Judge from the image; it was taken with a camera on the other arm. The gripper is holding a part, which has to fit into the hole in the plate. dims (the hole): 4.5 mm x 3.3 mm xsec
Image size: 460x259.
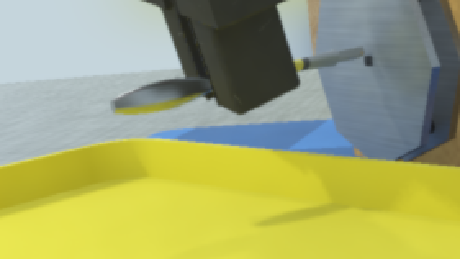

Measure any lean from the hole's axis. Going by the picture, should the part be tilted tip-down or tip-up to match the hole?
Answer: tip-down
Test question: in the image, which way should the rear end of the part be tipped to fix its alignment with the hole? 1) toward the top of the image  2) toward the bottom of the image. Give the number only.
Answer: 1
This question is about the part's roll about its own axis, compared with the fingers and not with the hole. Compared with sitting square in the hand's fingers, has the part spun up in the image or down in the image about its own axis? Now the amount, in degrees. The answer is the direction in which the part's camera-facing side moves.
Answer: Hard to tell from this view: probably between 54.0° up and 0.0°. A closer look or another angle would help.
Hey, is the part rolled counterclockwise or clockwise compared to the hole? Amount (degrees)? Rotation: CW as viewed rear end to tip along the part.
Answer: Can't tell exactly from this view: probably between 5.0° counterclockwise and 59.0° counterclockwise. I'd look again from closer, or from another side.
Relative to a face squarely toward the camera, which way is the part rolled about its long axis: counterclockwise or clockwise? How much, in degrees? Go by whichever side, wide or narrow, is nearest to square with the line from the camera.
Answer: Hard to tell from this view: probably between 17.0° clockwise and 37.0° counterclockwise. A closer look or another angle would help.
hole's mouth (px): (368, 61)
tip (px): (361, 51)
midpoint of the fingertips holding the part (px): (244, 88)
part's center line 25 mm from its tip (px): (287, 68)
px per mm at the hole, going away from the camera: 1.8
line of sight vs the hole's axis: 57.8°
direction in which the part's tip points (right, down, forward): [0.82, -0.19, 0.54]
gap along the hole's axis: 1.7 mm
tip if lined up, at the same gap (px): (363, 61)
